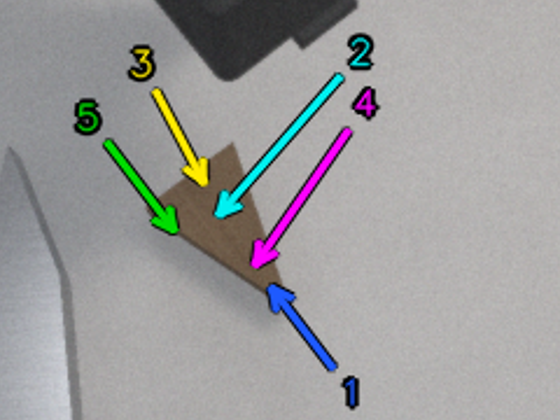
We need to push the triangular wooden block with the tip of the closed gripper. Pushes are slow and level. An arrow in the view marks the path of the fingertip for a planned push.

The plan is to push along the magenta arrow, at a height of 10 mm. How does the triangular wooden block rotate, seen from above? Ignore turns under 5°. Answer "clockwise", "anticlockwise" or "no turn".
clockwise

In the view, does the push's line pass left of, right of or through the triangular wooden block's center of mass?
Right of it

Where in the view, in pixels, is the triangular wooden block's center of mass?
(224, 222)

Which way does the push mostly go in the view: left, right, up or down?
down

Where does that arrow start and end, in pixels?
From (347, 131) to (256, 263)
